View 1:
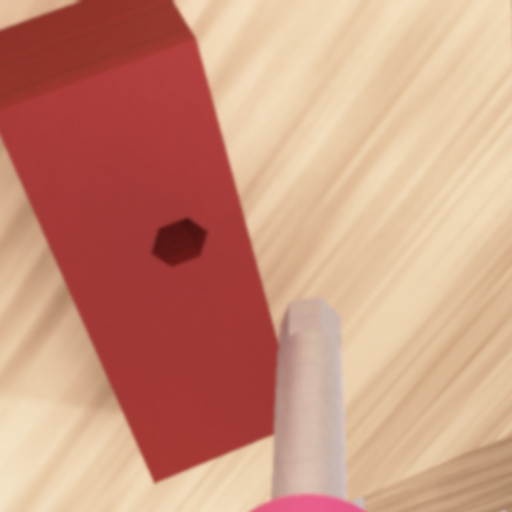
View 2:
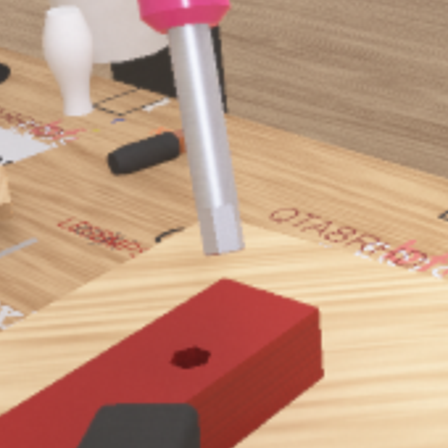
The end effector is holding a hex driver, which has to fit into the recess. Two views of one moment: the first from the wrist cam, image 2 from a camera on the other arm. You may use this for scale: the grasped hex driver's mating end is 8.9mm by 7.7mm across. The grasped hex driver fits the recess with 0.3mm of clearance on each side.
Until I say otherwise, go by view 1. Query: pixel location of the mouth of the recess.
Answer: (179, 242)
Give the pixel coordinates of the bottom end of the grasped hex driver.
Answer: (310, 319)
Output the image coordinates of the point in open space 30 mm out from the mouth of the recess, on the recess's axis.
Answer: (241, 367)
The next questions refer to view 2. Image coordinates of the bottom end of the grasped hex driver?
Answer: (225, 253)
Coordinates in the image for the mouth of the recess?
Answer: (190, 357)
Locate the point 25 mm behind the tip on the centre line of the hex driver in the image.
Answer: (205, 135)
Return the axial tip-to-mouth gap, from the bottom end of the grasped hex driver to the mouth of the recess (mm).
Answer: 28.2
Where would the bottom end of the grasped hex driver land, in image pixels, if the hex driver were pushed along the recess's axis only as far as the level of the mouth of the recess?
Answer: (236, 368)
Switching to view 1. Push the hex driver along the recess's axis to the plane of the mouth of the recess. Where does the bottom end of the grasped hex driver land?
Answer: (245, 205)
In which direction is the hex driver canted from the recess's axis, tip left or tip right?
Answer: Right
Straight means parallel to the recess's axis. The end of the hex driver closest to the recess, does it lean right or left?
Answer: It leans right.
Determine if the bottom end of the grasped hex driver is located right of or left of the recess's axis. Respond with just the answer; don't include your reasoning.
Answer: Right
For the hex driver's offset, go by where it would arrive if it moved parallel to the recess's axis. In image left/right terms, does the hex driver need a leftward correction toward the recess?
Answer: Yes
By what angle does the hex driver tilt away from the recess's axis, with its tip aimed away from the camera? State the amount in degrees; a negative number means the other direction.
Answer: 18
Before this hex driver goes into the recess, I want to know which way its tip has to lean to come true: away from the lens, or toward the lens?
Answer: Toward the lens
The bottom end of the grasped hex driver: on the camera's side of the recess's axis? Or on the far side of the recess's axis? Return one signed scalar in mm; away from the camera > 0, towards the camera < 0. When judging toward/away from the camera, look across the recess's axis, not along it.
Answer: -0.3
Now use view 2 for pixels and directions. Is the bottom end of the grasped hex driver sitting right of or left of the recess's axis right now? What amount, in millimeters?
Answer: 9.8 mm right
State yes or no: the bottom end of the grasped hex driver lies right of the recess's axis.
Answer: Yes
